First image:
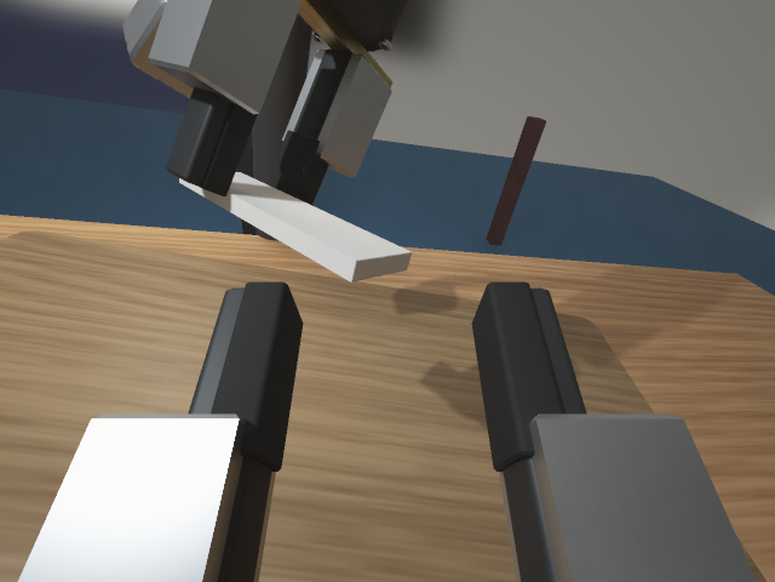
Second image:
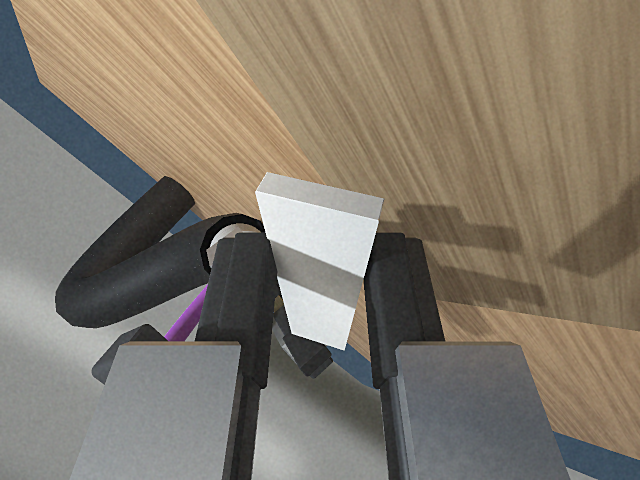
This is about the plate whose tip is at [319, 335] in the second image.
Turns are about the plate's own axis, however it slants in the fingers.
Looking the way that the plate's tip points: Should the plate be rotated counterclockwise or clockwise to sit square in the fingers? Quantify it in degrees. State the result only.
17° counterclockwise
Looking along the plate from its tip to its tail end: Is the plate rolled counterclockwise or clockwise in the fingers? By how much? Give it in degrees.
17° counterclockwise
